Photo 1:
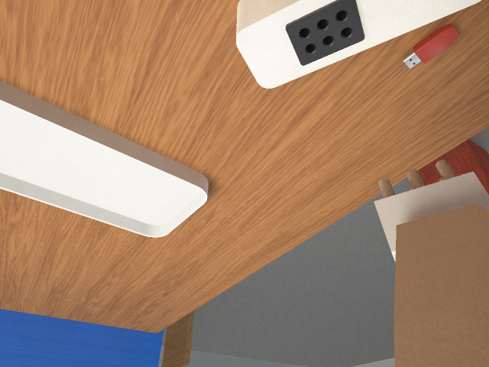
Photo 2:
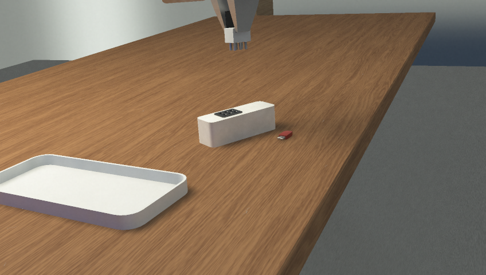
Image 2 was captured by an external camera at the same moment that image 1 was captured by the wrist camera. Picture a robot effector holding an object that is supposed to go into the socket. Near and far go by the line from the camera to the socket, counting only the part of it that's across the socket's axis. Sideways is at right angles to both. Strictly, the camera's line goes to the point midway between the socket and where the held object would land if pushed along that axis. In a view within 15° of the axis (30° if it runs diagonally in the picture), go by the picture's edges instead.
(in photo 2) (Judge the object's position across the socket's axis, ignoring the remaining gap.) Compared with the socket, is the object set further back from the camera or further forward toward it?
Further forward
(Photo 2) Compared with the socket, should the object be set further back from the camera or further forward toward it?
Further back
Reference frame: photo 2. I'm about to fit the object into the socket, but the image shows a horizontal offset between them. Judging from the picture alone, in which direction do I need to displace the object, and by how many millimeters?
Left, 17.4 mm.
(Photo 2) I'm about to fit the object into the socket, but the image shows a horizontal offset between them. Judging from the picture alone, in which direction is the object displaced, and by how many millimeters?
Right, 17.4 mm.
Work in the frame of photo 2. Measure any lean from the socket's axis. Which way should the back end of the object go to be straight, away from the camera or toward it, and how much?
Toward the camera, 5 degrees.
